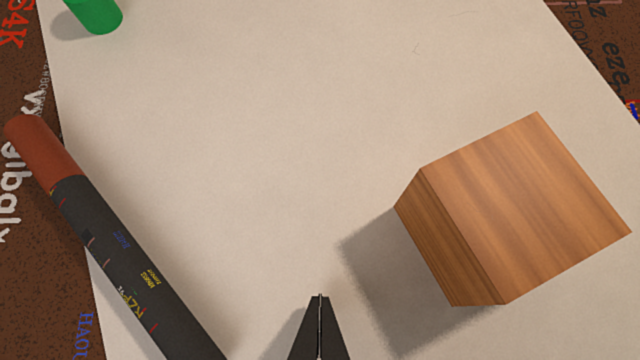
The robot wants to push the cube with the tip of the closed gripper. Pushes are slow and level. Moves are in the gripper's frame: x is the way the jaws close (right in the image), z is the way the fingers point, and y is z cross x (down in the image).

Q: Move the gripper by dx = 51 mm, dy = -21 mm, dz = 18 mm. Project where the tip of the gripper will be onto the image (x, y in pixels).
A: (443, 241)

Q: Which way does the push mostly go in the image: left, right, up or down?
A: right

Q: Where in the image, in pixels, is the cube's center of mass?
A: (490, 217)

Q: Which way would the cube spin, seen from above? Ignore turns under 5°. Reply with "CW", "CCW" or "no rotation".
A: no rotation
